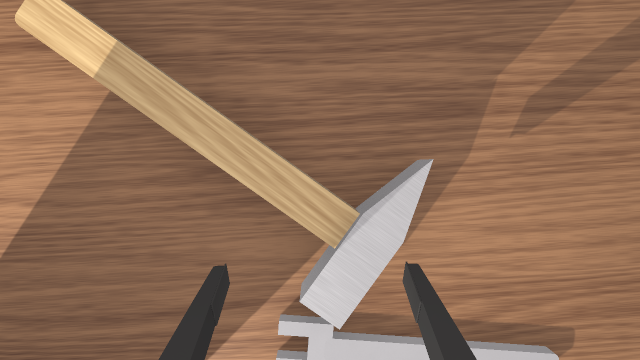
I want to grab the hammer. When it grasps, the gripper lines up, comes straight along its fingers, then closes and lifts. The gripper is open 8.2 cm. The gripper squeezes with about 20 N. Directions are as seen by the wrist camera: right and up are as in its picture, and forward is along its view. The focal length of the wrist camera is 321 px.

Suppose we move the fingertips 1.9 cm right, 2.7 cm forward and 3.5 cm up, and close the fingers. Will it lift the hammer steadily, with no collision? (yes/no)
no

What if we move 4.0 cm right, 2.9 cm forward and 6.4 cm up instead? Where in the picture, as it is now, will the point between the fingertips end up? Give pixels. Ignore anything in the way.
(389, 142)

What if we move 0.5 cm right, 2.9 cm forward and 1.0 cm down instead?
(325, 275)

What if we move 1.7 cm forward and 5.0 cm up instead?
(316, 167)

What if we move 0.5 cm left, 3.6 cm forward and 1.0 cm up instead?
(308, 236)

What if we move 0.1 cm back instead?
(316, 273)

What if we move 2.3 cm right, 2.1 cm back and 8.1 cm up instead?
(371, 85)
